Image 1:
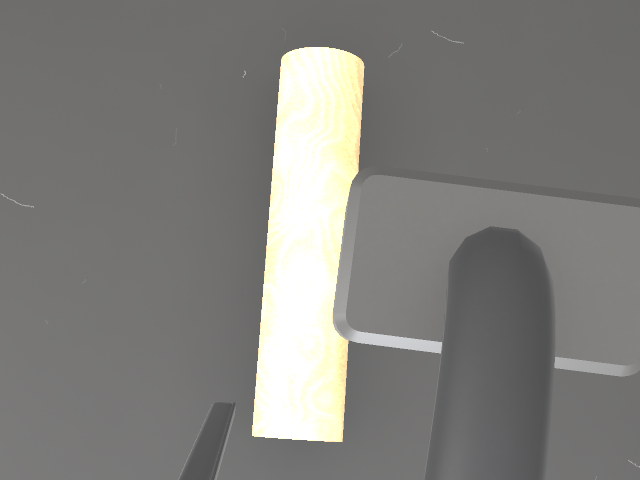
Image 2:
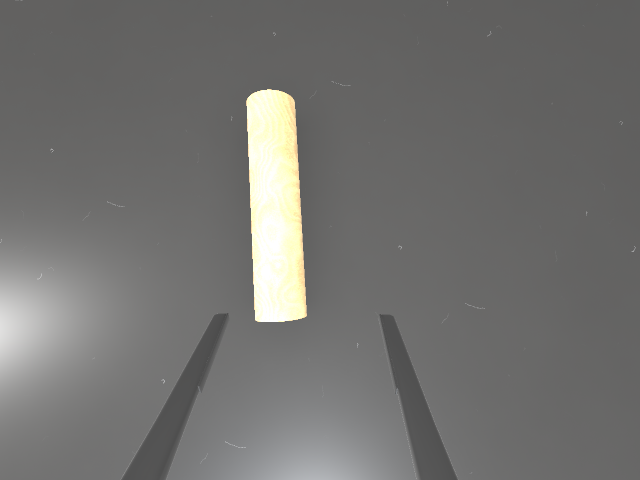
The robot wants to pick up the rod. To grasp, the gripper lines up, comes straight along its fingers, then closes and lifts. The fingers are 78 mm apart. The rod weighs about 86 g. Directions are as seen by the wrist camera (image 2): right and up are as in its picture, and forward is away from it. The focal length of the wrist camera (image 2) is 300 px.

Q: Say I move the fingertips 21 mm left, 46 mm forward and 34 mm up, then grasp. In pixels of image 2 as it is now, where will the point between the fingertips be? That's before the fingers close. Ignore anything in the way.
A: [276, 247]

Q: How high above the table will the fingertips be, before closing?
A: 23 mm

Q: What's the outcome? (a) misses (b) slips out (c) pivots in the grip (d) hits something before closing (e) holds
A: e
